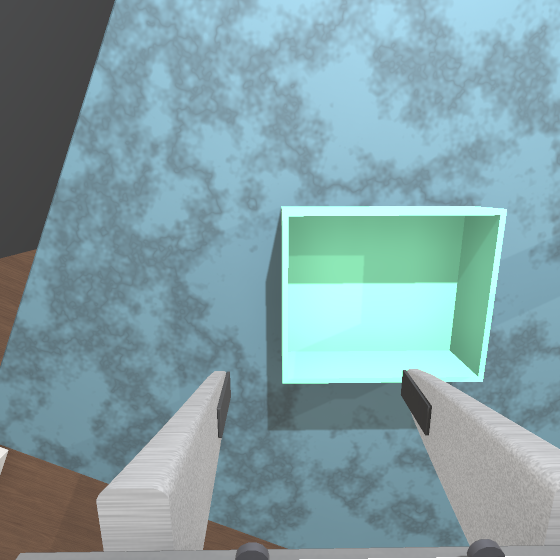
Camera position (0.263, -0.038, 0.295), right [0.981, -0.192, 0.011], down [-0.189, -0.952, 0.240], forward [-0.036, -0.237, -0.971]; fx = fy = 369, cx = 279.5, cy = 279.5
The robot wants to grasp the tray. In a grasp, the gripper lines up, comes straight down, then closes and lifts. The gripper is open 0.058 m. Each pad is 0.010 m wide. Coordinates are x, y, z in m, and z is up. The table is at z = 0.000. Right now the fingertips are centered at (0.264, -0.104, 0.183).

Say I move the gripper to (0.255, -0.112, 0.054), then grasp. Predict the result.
The fingers miss it, and close on air.

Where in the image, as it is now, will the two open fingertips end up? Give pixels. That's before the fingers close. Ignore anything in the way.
(242, 300) and (327, 299)

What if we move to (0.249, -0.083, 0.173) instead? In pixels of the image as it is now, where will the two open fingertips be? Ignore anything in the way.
(178, 327) and (343, 326)

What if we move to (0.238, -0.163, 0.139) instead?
(215, 455) and (333, 453)

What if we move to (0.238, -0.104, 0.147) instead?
(181, 354) and (314, 353)

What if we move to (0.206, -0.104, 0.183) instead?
(64, 414) and (233, 412)
